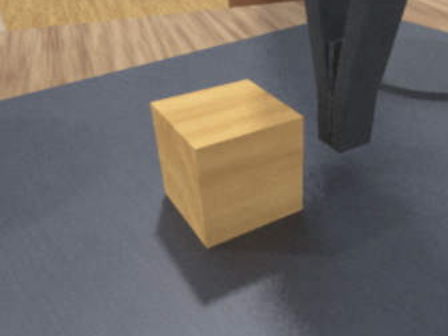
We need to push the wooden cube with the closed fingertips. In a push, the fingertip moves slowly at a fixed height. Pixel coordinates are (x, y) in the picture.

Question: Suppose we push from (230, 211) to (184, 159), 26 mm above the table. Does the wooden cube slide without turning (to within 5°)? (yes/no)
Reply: no
